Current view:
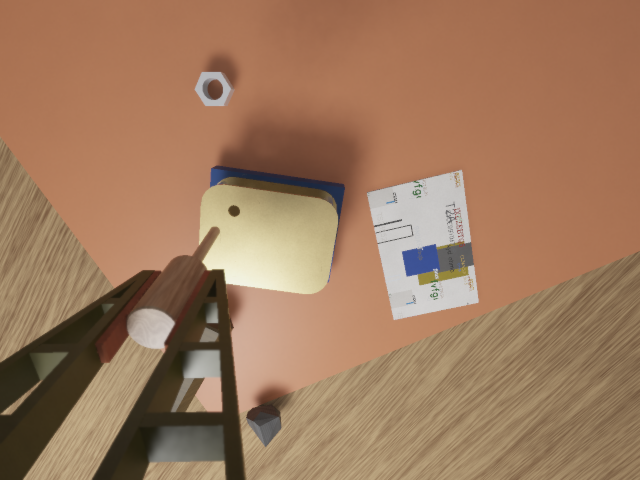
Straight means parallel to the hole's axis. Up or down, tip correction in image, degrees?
Down 5.1°

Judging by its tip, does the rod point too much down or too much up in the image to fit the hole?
up

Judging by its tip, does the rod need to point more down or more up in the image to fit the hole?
down

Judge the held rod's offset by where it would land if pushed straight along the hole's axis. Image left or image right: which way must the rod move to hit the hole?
Image right

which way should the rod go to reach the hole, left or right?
right

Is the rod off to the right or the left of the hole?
It's off to the left.

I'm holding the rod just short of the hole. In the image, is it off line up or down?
down
